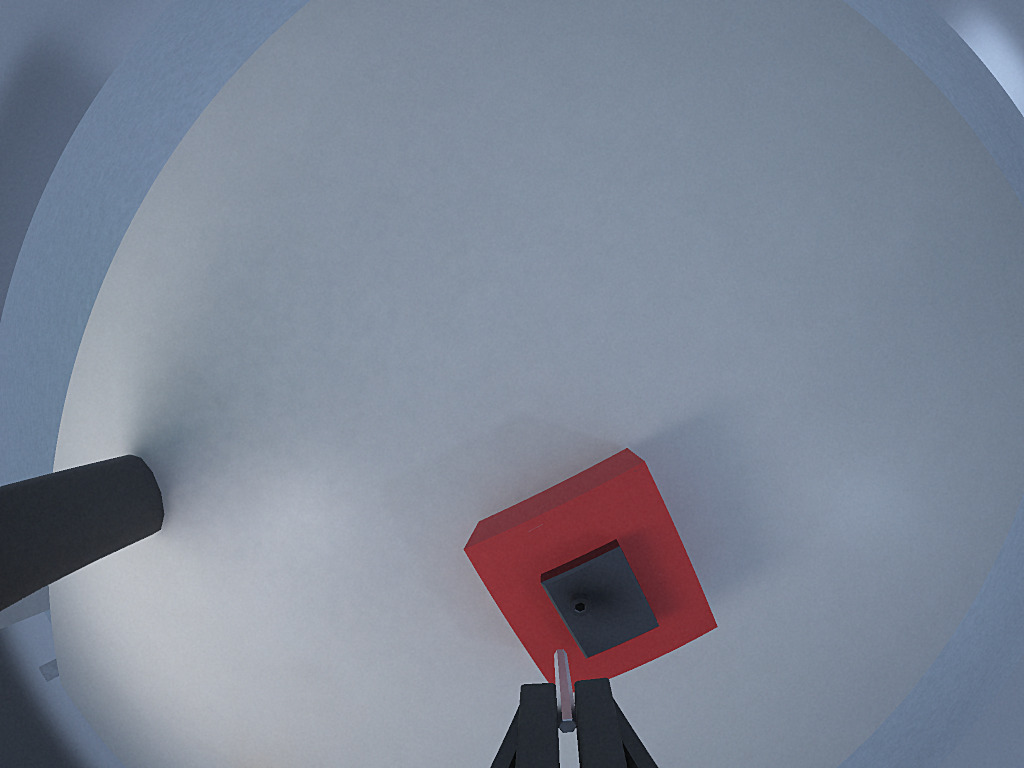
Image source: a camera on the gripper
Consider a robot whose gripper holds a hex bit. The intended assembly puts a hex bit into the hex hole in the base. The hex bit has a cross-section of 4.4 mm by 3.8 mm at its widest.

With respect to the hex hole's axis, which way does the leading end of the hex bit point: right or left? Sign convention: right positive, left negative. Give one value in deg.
-2
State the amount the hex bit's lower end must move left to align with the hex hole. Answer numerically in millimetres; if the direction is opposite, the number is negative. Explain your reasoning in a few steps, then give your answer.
Leading end at (560, 654), hex hole at (580, 607)
Gap along the axis ≈ 41.9 mm
Pushed straight in, it lands at (558, 598)
Its miss has a component of 20.7 px left
Scale that way ≈ 2.26 px/mm
Offset = 20.7 / 2.26 = 9.2 mm
=> -9.2
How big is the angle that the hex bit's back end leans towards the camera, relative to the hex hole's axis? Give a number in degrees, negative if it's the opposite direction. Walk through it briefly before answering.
If it were straight, the hex bit would be seen about 37° from end-on
It's seen about 19° from end-on
Its back end leans 37 - 19 = 18° closer to the camera, so its leading end points farther from the camera
=> 18
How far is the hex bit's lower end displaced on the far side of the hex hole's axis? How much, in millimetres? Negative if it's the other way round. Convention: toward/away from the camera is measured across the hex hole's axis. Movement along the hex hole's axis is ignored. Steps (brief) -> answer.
Leading end at (560, 654), hex hole at (580, 607)
Gap along the axis ≈ 41.9 mm
Pushed straight in, it lands at (558, 598)
Its miss has a component of 11.0 px closer to the camera
Scale that way ≈ 1.86 px/mm
Offset = 11.0 / 1.86 = 5.9 mm
=> -5.9
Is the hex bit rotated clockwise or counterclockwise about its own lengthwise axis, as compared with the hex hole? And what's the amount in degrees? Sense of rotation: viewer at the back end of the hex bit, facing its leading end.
Can't tell exactly from this view: probably between 31 deg clockwise and 1 deg clockwise. I'd look again from closer, or from another side.
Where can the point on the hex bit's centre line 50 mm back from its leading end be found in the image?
(566, 715)
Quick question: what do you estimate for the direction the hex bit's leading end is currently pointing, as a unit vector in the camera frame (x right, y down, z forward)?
[0.08, 0.33, 0.94]
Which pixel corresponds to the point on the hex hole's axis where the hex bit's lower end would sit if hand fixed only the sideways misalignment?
(587, 663)
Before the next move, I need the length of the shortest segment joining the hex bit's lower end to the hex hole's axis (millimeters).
10.9 mm
